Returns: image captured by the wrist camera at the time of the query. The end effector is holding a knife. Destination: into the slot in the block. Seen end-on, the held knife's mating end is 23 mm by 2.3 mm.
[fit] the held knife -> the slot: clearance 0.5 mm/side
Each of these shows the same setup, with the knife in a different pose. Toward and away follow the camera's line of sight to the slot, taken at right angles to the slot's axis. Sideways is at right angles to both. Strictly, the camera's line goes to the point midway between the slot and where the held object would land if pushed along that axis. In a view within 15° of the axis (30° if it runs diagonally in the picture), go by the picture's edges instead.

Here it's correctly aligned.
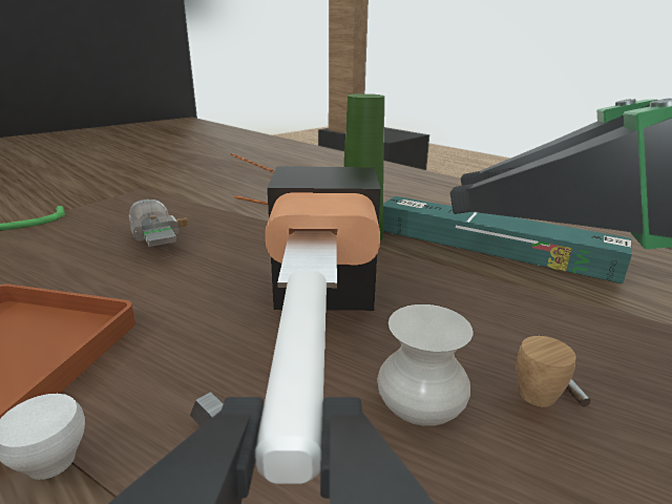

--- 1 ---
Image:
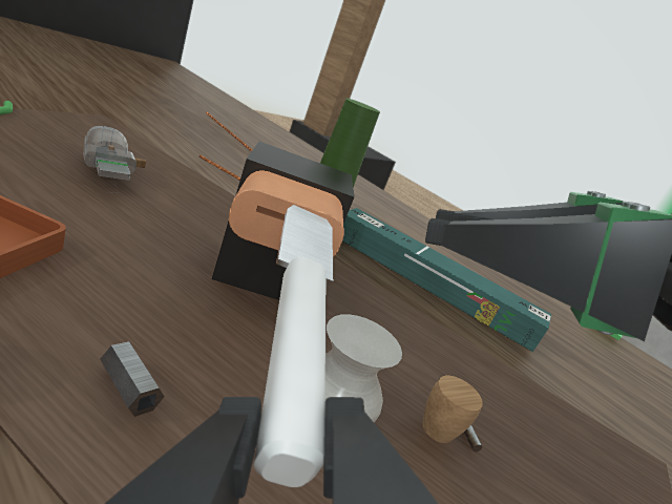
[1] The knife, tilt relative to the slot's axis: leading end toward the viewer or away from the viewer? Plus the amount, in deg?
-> 4° toward
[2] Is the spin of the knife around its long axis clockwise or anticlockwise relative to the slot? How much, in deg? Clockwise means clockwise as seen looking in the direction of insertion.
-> 6° clockwise
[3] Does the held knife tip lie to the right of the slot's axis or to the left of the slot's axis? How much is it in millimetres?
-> 13.8 mm right
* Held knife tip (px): (309, 213)
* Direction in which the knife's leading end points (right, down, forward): [-0.02, -0.50, 0.87]
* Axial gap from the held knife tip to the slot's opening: 2.7 mm

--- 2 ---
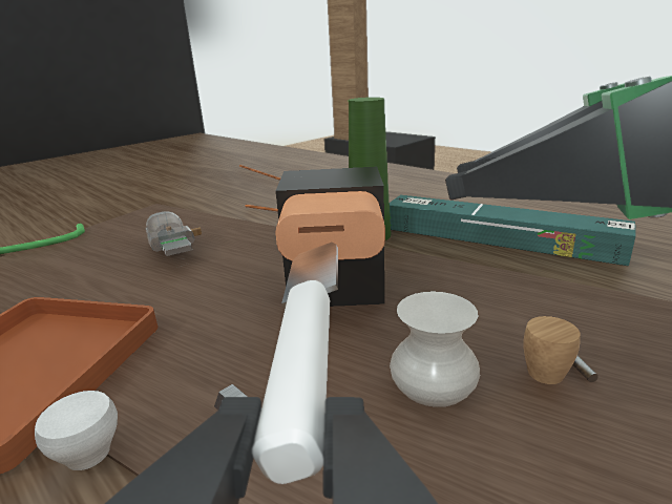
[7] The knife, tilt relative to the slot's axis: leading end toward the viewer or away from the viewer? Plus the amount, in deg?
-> 3° away
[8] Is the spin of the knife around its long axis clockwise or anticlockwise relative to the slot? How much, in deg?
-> 18° anticlockwise
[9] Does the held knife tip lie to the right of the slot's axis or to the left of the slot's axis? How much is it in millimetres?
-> 1.7 mm left
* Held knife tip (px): (316, 248)
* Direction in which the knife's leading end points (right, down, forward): [0.00, -0.36, 0.93]
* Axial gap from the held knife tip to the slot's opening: 12.0 mm

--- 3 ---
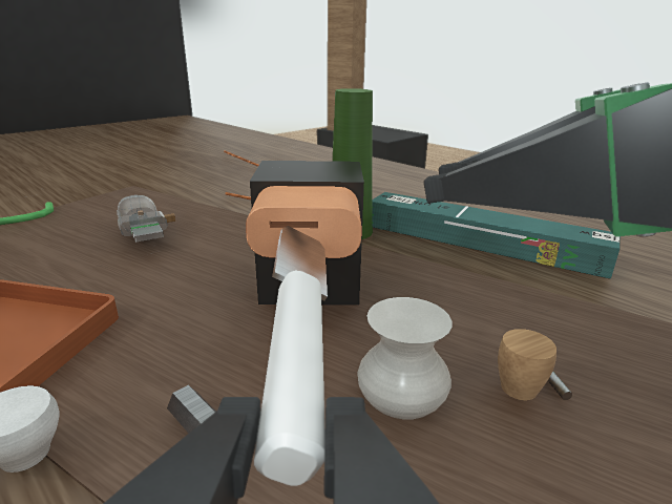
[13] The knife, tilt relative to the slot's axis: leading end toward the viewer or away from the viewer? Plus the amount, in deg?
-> 1° away
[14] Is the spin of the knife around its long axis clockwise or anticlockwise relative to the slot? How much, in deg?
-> 29° clockwise
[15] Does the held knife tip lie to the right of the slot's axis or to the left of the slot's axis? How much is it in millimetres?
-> 5.4 mm right
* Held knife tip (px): (303, 234)
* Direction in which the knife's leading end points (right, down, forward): [-0.05, -0.41, 0.91]
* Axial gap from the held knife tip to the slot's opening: 0.4 mm

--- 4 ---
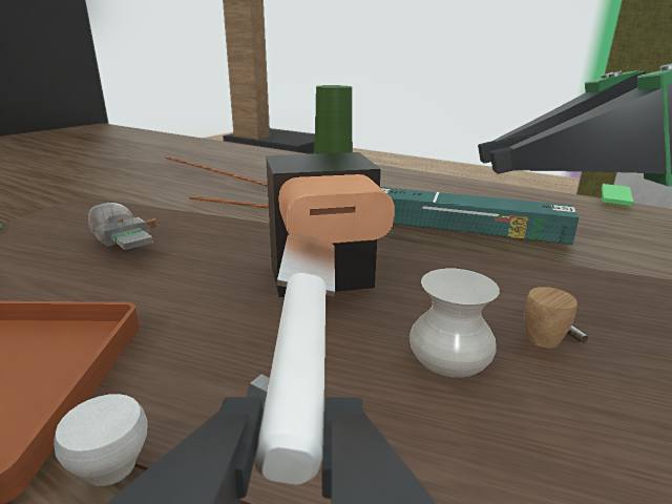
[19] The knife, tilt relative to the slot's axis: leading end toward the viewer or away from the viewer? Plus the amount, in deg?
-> 6° away
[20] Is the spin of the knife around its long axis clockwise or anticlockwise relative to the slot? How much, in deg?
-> 13° clockwise
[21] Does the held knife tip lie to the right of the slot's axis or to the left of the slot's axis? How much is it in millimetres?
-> 16.1 mm left
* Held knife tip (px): (311, 236)
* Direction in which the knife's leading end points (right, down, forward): [-0.02, -0.40, 0.91]
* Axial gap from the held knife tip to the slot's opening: 9.0 mm

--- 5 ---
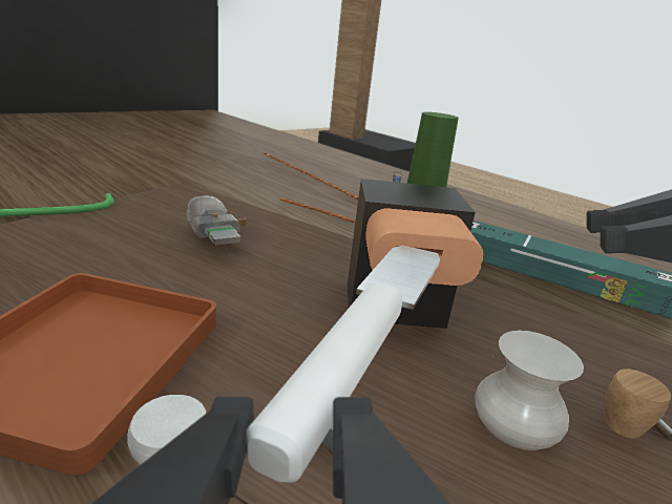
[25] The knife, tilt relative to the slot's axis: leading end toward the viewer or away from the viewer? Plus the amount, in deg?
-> 13° away
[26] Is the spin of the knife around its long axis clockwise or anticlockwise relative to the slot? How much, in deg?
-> 2° anticlockwise
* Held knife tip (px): (419, 250)
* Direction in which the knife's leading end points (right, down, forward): [0.40, -0.35, 0.85]
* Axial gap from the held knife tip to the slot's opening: 10.5 mm

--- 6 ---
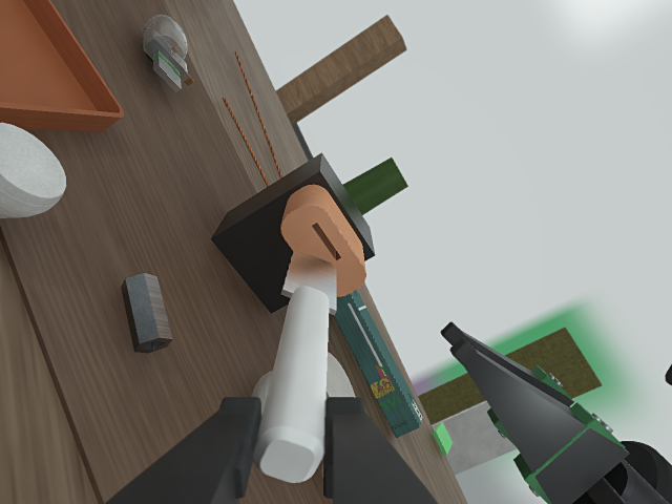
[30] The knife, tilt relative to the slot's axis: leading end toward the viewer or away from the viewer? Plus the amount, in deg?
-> 6° away
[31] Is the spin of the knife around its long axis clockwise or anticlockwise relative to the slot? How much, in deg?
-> 34° anticlockwise
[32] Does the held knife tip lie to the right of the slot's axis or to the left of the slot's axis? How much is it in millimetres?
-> 5.6 mm left
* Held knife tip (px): (315, 257)
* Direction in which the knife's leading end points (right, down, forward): [0.00, -0.32, 0.95]
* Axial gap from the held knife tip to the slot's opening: 12.0 mm

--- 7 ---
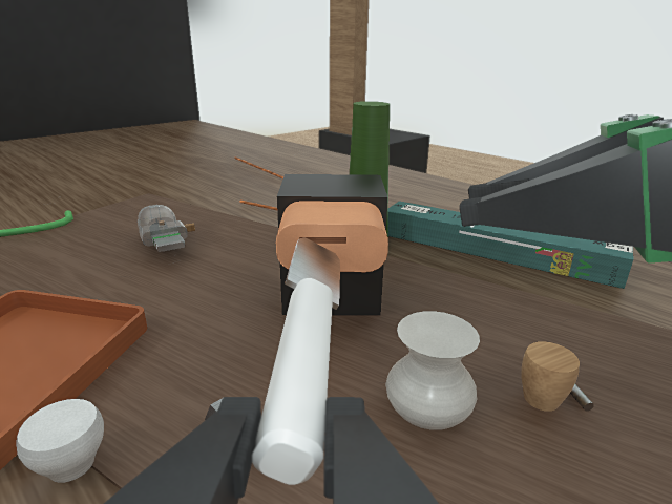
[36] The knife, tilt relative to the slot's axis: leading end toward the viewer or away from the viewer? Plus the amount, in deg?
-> 3° away
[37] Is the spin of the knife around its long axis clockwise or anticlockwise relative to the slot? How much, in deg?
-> 28° clockwise
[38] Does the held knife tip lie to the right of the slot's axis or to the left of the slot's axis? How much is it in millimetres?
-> 1.5 mm left
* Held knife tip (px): (319, 246)
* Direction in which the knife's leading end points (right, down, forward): [0.01, -0.37, 0.93]
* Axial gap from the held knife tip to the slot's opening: 4.0 mm
